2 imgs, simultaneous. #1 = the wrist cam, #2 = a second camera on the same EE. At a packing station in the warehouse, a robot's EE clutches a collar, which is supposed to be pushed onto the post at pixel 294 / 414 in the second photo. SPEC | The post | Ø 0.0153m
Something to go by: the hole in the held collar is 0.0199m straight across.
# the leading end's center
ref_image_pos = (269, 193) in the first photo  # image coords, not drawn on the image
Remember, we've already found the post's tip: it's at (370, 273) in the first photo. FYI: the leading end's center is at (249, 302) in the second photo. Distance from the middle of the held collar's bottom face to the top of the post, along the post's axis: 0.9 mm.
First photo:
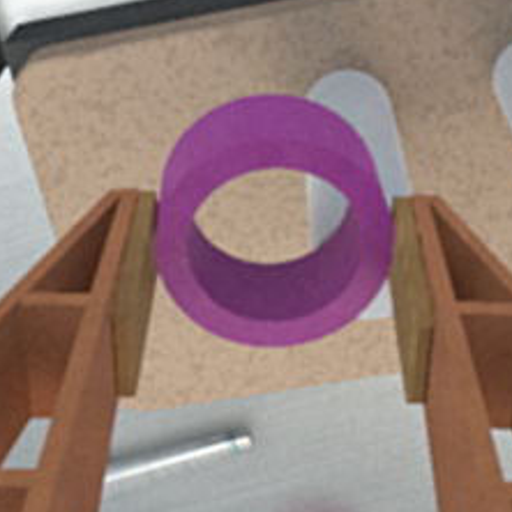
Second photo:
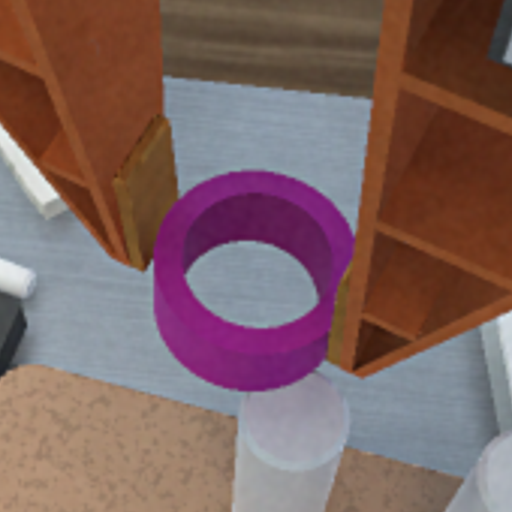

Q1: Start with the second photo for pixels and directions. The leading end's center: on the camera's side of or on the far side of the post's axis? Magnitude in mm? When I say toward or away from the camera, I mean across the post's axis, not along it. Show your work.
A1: The second photo: leading end at (249, 302), post at (294, 414)
The first photo: leading end at (269, 193), post at (370, 273)
Let g be the gap along the axis, d the offset away from the second photo's camera, and s the offset to the right in the second photo
s ≈ -8.2 mm
In the second photo it looks 14.3 mm out along the axis: 0.37 g + 0.93 d + 0.07 s = 14.3
In the first photo it looks -11.4 mm out along the axis: 0.52 g - 0.84 d - 0.16 s = -11.4
Solving: g = 0.8 mm, d = 15.7 mm
Final answer: Far side, 15.7 mm
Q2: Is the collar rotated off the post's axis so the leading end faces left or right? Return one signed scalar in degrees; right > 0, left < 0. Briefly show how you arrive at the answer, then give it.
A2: Leading end at (249, 302)
10 mm back along its center line: (255, 271)
If it were straight, that would be at (251, 268)
The difference has a component of 4.0 px right
At about 7.45 px/mm, that's 4.0 / 7.45 = 0.5 mm
Its tail end leans asin(0.5 / 10) = 3° that way, so its leading end points left
Final answer: -3
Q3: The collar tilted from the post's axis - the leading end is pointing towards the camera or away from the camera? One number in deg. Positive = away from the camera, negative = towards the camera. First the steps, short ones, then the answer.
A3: If it were straight, the collar would be seen about 27° from end-on
It's seen about 26° from end-on
Its tail end leans 27 - 26 = 1° towards the camera, so its leading end points away from the camera
Final answer: 1
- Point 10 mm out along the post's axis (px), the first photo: (376, 315)
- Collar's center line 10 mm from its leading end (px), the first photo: (273, 232)
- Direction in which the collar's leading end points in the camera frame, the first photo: [-0.03, -0.42, 0.91]
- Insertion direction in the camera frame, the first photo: [0.03, -0.41, 0.91]
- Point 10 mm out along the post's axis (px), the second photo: (300, 386)
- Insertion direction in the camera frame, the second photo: [-0.03, 0.47, 0.88]
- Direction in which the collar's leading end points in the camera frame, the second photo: [-0.08, 0.44, 0.89]
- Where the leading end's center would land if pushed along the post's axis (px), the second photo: (248, 305)
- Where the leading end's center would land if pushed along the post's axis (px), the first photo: (269, 190)
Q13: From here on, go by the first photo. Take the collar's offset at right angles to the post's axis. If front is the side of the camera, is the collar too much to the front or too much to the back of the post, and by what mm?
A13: Too much to the front, 12.9 mm.
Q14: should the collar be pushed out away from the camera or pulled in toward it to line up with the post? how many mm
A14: pushed out away from the camera, 12.9 mm
